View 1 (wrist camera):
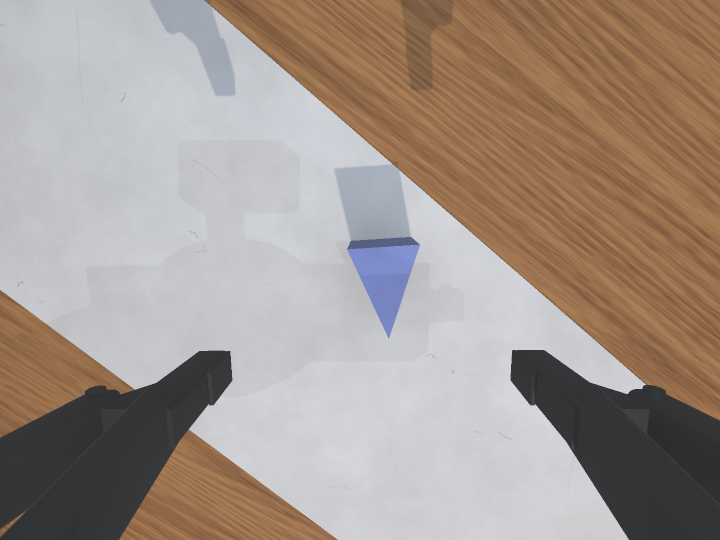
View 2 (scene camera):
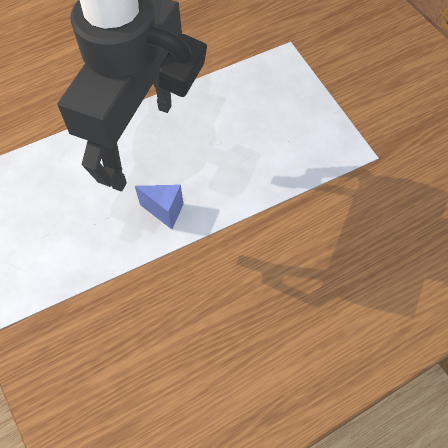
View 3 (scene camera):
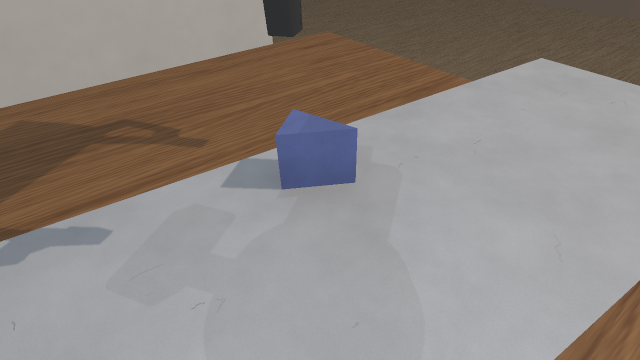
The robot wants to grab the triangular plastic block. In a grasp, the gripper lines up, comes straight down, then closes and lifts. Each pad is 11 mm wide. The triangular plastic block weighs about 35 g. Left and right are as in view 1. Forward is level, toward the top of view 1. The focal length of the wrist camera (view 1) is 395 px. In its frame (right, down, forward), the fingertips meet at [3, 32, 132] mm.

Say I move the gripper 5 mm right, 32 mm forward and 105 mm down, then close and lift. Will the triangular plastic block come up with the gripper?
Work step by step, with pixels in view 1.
Open fingertips: [299, 240] and [459, 238]
Their height above the table: 12 mm
Way in: clear.
The fingers overlap it by 31 mm from their tips.
Width at the pads: 36 mm
Once gripped, the pads press on it head-on.
Weight: about 35 g
Center of mass: [383, 271], 16 mm horizontally from the middle of where it's gripped
The pads can hold that.
Answer: Yes.

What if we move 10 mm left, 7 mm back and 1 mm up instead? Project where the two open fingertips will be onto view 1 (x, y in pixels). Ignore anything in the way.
[202, 385] and [480, 385]

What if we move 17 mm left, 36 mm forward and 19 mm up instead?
[139, 270] and [481, 268]

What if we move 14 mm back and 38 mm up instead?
[182, 481] and [562, 483]
